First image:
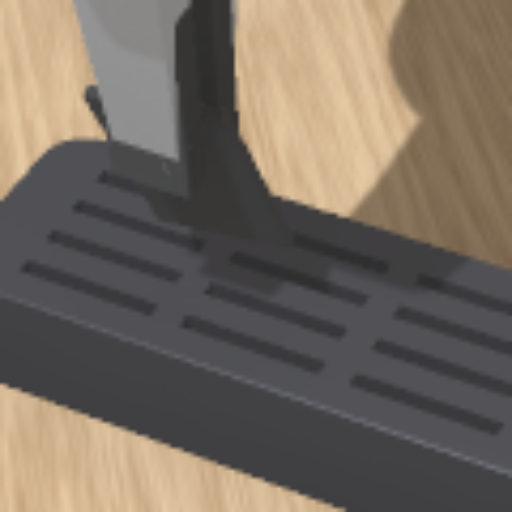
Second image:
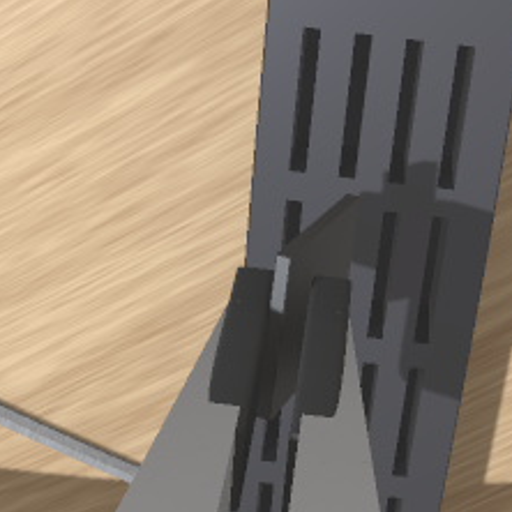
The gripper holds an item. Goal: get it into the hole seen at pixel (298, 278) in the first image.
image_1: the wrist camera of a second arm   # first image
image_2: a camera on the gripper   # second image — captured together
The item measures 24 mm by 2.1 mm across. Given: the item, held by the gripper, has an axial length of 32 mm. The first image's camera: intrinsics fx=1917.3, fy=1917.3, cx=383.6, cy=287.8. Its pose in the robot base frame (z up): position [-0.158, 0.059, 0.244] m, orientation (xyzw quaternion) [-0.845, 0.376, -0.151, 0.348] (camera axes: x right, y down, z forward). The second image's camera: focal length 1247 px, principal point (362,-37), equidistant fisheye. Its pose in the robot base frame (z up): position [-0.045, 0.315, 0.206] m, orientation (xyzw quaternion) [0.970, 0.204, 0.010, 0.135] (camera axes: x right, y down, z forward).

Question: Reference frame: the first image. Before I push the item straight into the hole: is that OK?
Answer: Not yet. Tilt the item's tail end 16° to the right and 9° further from the camera, pivoting on its leading end. Move the item 10.9 mm to the right and 1.6 mm further from the camera. Then slide it straight in.
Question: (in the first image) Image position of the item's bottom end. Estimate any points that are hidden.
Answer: (226,229)
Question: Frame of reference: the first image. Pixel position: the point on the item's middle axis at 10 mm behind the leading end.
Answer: (204,192)
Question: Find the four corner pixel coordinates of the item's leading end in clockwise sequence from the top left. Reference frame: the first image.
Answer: (164,210), (295,238), (289,249), (159,221)
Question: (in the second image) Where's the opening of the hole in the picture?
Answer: (383,277)
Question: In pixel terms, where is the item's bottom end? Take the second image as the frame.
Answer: (343,267)
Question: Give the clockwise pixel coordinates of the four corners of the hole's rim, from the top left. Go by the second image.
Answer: (383,211), (400,213), (382,339), (366,337)
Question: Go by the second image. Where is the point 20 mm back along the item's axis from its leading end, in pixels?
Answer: (302,310)
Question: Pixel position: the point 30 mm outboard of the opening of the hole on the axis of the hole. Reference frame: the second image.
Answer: (379,378)
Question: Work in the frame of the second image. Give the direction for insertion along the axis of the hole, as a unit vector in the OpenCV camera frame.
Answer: [0.04, -0.27, 0.96]
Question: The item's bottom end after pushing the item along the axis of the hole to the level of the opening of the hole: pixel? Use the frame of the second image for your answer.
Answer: (347,227)
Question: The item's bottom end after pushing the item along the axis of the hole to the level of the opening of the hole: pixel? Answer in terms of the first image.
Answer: (231,290)
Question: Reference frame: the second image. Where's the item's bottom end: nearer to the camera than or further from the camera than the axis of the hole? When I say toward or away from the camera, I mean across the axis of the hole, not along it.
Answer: Nearer
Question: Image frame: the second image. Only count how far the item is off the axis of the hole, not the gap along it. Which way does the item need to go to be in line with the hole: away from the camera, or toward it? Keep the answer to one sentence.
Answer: It needs to go away from the camera.
